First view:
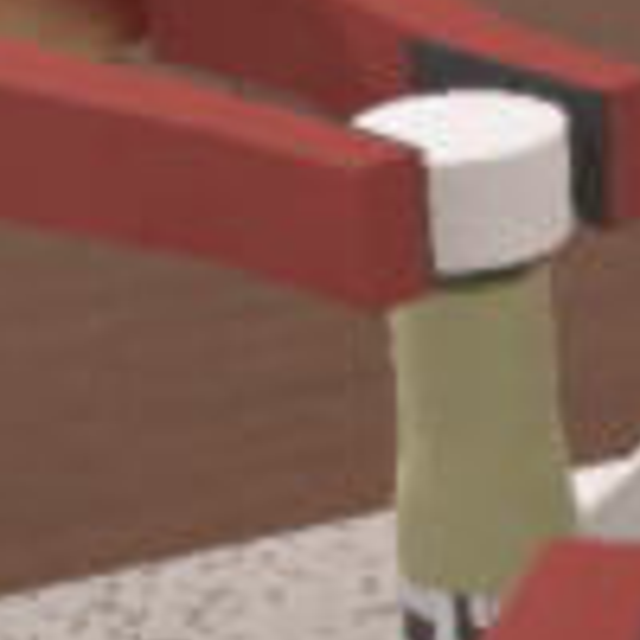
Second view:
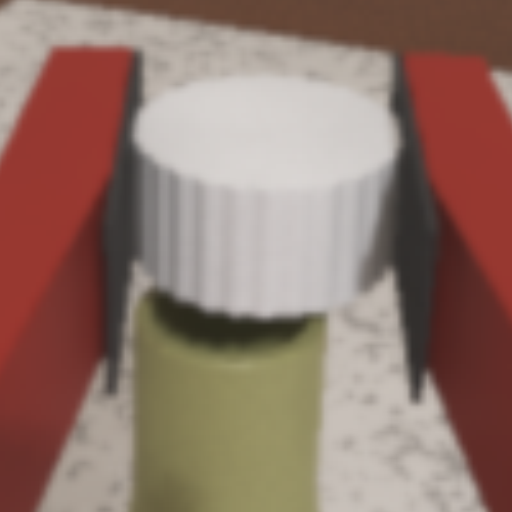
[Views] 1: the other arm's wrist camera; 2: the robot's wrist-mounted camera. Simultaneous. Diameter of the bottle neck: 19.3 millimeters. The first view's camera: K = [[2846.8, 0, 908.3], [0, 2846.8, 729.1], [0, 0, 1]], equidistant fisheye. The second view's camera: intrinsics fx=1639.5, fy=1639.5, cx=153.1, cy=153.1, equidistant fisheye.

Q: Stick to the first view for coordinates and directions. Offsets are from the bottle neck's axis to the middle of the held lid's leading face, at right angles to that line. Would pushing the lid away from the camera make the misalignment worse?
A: No
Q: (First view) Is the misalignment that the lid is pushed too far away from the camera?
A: No
